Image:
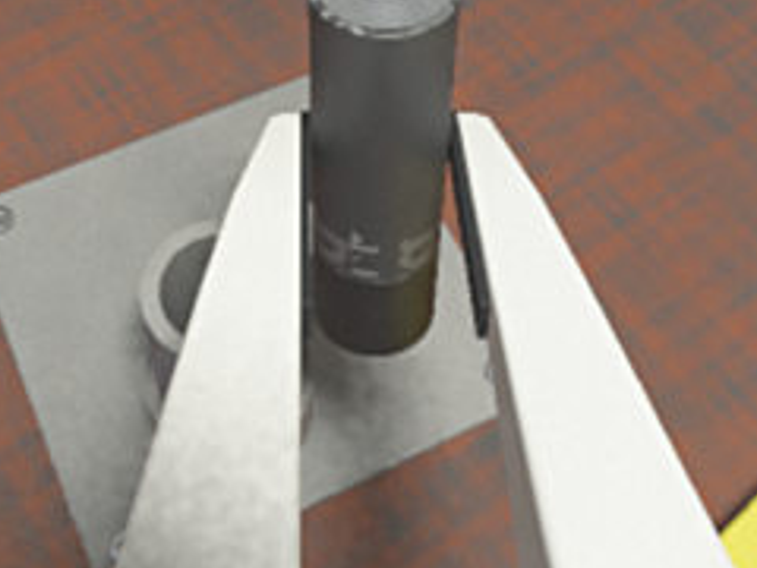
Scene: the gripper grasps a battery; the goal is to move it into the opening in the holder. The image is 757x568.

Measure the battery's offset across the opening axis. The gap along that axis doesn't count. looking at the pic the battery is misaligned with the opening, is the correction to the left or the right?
to the left
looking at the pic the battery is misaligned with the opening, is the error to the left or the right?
to the right
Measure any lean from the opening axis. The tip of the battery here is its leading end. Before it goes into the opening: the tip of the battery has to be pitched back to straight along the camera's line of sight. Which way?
Away from the lens
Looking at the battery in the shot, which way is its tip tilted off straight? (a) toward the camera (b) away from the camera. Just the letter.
a
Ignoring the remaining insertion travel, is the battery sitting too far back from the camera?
No.
